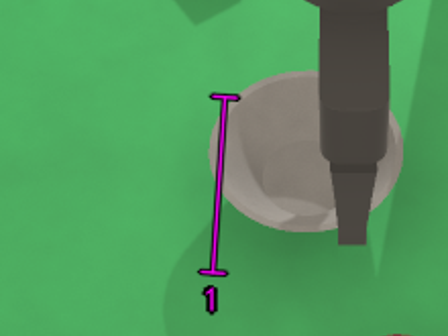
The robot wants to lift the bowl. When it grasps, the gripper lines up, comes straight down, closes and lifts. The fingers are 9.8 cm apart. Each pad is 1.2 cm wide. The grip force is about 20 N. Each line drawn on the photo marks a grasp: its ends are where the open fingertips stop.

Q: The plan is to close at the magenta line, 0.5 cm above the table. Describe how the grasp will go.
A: A finger catches its edge, and pushes it aside.
